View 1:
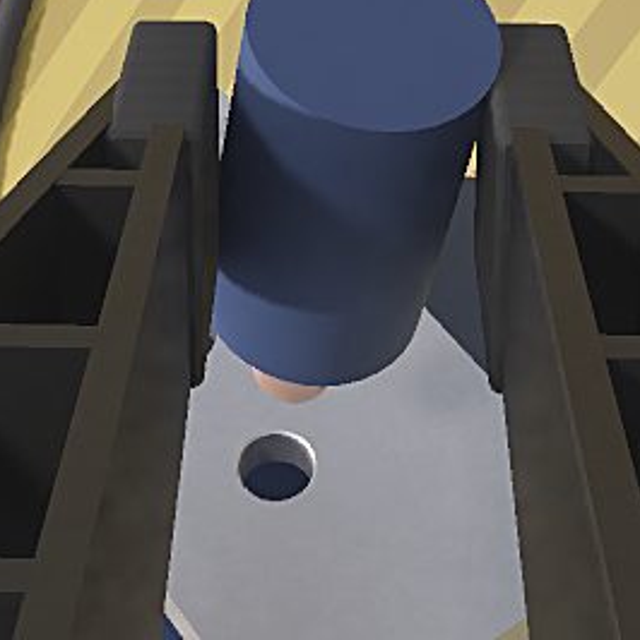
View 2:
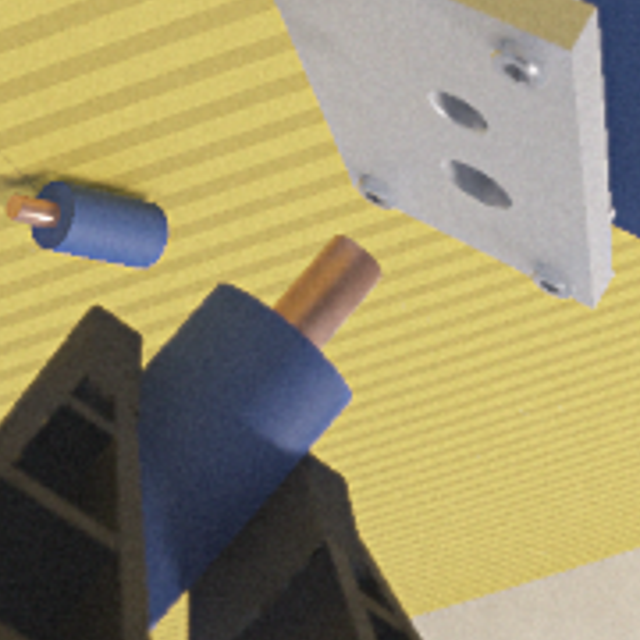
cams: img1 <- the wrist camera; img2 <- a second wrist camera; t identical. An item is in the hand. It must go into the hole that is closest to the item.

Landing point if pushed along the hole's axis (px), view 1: [294, 493]
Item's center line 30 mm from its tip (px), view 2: [173, 469]
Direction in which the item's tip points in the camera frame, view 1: [-0.11, 0.69, 0.71]
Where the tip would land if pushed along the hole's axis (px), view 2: [456, 98]
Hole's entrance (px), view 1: [275, 465]
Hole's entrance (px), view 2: [458, 112]
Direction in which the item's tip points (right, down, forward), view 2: [0.67, -0.73, 0.14]
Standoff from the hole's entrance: 2.10 cm
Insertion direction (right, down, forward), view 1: [0.04, 0.70, 0.71]
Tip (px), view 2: [358, 255]
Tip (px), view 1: [291, 371]
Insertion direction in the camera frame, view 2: [0.55, -0.83, 0.11]
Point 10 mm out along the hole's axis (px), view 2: [413, 184]
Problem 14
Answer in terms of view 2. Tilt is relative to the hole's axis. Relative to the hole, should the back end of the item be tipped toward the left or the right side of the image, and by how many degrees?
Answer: Toward the right side, 8 degrees
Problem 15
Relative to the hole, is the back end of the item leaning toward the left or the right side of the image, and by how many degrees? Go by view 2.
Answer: Toward the left side, 8 degrees
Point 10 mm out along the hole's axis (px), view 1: [273, 409]
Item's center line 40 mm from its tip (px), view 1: [362, 77]
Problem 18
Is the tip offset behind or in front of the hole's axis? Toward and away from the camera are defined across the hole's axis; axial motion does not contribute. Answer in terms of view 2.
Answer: In front
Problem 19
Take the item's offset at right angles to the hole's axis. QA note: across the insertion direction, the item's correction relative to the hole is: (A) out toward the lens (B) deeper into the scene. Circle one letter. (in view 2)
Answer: B
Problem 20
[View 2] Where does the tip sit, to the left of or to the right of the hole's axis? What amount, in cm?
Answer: Left, 0.10 cm
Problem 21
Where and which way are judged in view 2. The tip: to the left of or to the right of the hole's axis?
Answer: Left
